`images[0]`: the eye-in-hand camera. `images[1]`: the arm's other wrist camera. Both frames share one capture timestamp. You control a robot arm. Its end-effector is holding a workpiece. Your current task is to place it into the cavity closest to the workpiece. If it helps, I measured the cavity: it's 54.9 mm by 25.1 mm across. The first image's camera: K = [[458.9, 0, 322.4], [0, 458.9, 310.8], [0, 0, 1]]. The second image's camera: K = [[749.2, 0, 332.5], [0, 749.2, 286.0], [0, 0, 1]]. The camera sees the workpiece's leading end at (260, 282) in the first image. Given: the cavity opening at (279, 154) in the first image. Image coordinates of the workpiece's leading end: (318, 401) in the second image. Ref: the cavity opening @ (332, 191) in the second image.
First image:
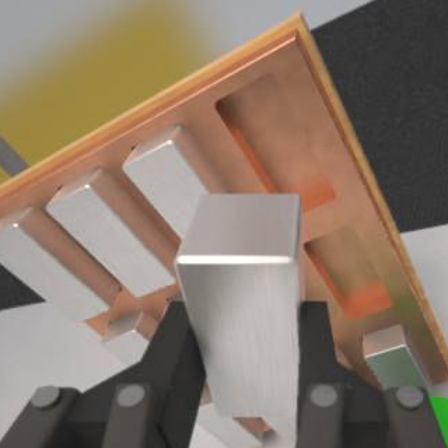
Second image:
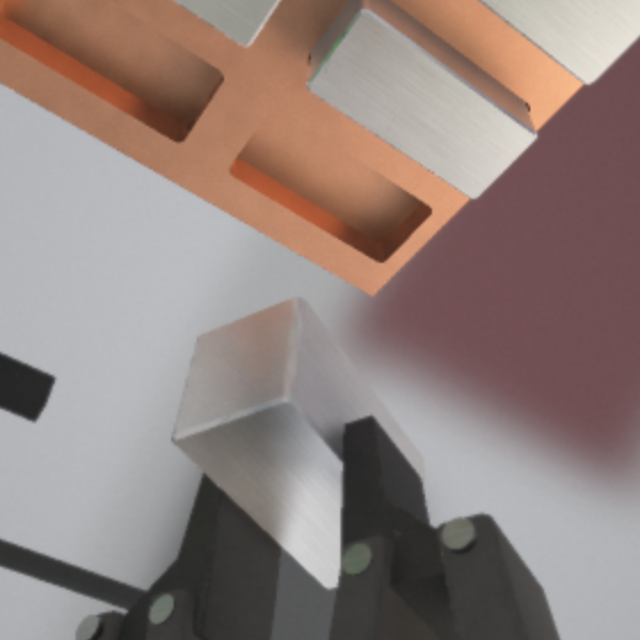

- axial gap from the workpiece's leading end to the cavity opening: 77.7 mm
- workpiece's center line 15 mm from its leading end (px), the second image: (313, 462)
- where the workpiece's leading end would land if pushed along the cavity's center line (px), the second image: (332, 193)
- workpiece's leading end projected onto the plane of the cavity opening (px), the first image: (280, 152)

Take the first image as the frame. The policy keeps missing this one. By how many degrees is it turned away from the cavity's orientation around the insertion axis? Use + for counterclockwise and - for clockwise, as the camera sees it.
-26°

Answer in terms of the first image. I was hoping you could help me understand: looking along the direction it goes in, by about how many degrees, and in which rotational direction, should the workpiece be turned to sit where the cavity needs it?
26° counterclockwise
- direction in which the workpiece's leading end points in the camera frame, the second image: [0.04, -0.64, 0.77]
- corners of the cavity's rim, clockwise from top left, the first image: (211, 103), (272, 70), (338, 198), (286, 220)
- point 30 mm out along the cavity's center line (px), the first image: (273, 193)
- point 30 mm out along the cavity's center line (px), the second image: (327, 256)
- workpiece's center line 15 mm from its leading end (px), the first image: (254, 322)
